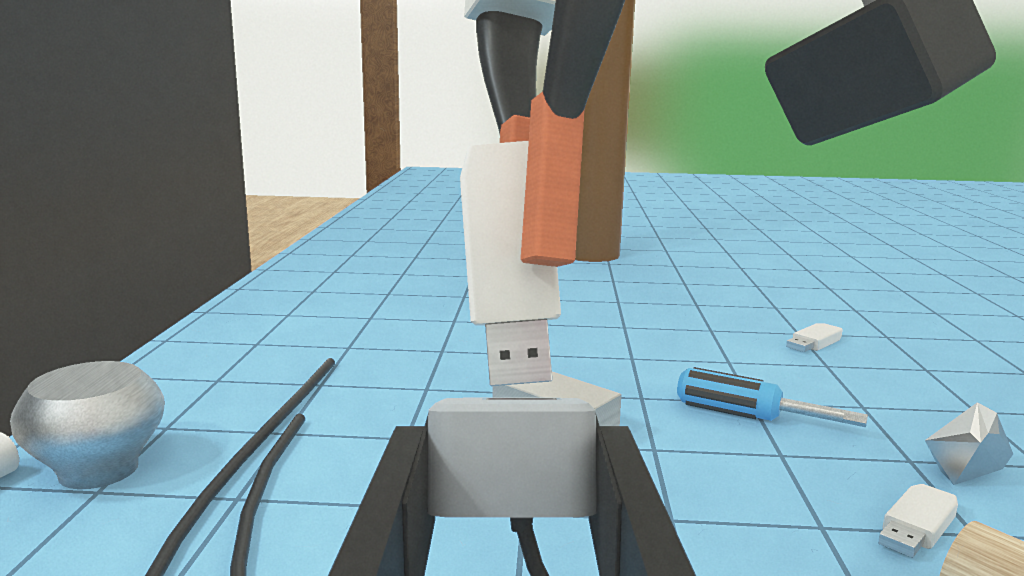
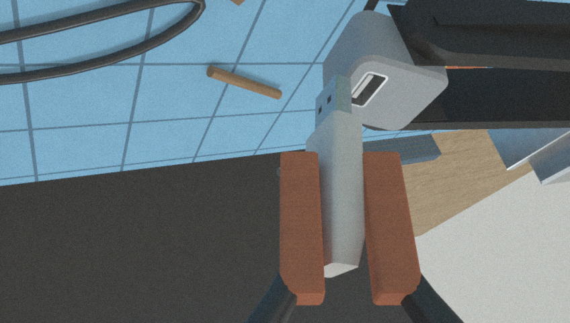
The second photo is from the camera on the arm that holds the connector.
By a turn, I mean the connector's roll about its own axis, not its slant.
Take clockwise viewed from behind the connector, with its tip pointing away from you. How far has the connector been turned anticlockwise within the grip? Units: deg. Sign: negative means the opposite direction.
-21
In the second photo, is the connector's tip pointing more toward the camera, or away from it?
Away
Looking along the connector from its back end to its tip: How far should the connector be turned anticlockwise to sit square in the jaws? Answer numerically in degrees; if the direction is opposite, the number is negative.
21
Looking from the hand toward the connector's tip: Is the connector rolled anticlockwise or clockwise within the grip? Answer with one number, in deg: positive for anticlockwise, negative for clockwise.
-21
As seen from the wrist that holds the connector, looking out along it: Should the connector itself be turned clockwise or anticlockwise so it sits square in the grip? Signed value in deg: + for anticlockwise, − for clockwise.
21
